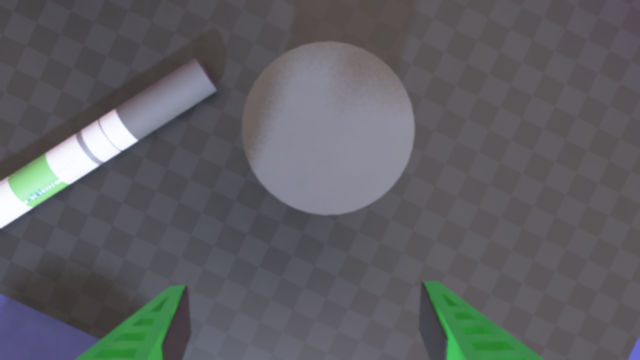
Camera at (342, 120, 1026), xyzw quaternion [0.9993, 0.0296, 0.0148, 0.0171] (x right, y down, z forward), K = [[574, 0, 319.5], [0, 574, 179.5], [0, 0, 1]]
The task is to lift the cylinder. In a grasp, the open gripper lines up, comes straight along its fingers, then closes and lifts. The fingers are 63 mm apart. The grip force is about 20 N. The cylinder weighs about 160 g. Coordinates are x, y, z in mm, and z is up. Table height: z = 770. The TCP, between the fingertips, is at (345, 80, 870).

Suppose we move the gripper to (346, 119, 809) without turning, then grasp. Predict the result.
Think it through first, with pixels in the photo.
Open fingertips: (228, 163) and (395, 161)
Their height above the table: 39 mm
Way in: clear.
The fingers overlap it by 53 mm from their tips.
Width at the pads: 49 mm
Once gripped, the pads press on it about 10° from head-on.
Weight: about 160 g
Center of mass: (323, 135)
The pads can hold that.
Answer: It's held firmly, and lifts cleanly.
